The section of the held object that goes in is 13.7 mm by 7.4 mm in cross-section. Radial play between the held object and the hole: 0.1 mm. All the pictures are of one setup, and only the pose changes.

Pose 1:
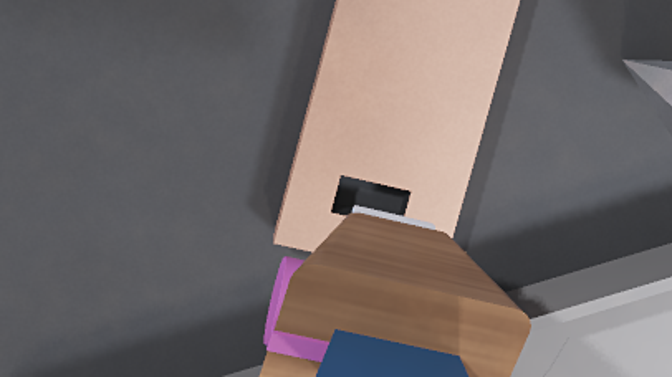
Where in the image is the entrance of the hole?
(371, 201)

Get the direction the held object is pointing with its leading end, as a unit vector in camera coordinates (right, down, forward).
[0.00, -0.41, 0.91]

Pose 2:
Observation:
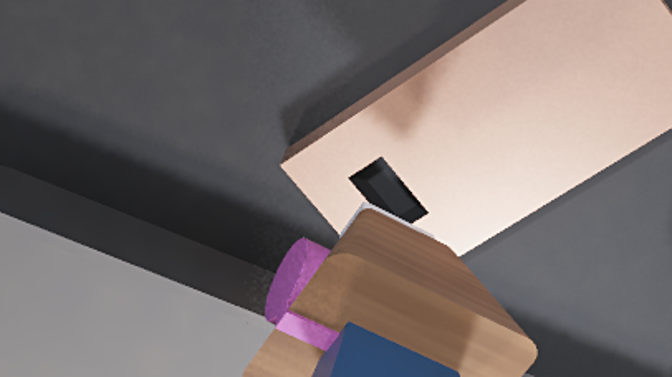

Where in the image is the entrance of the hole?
(388, 195)

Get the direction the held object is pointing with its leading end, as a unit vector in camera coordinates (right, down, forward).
[0.00, -0.41, 0.91]

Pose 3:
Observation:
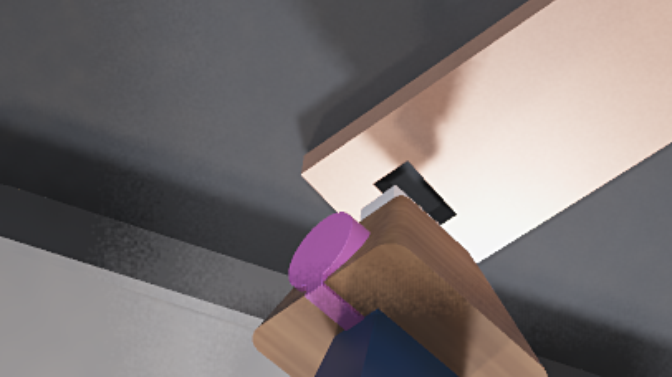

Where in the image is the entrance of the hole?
(415, 199)

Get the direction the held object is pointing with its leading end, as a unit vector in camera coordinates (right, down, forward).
[0.05, -0.45, 0.89]
